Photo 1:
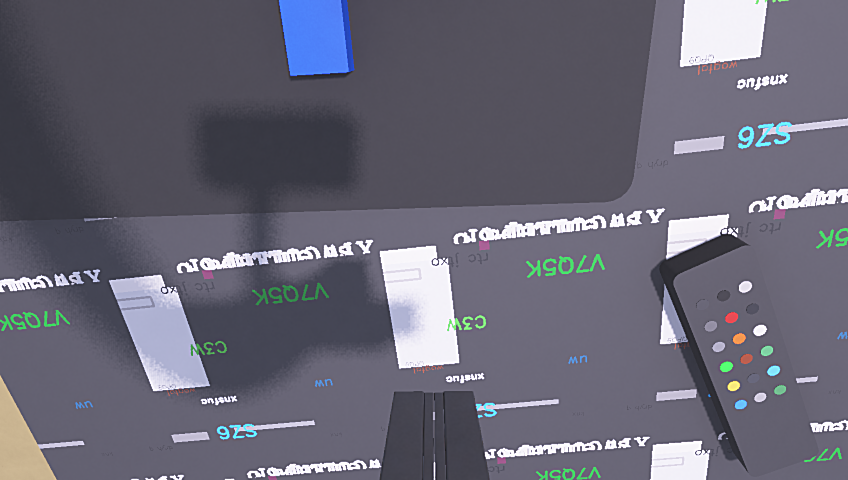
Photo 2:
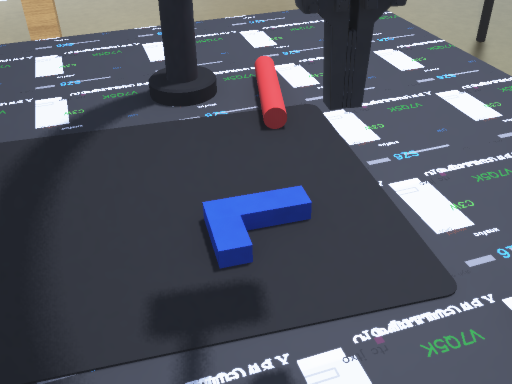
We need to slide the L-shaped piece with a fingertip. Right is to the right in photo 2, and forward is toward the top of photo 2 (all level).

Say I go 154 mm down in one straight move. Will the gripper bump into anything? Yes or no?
No
